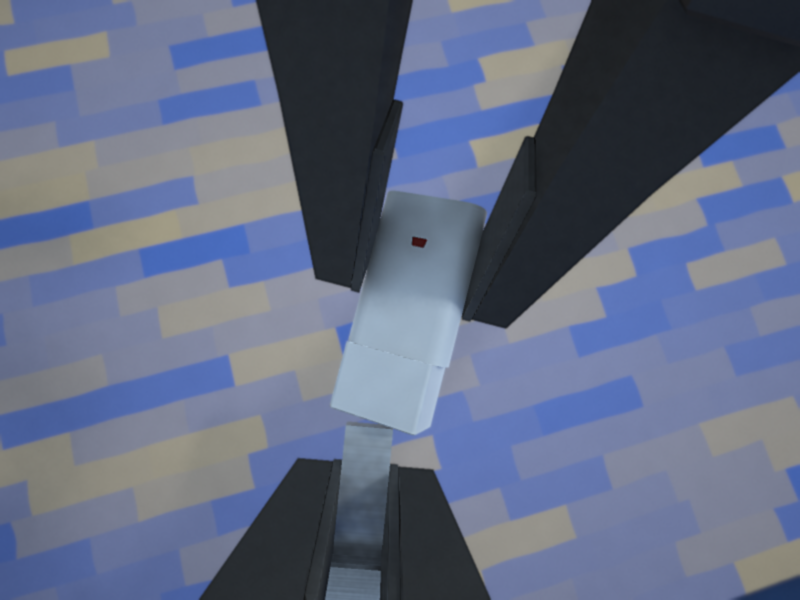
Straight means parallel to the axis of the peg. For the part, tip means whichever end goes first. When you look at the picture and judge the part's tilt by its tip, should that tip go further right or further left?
The tip should go further right.
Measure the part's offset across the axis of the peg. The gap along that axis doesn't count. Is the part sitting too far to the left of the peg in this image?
No
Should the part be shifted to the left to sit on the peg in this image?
Yes
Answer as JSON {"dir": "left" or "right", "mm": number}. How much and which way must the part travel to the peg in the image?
{"dir": "left", "mm": 2.2}
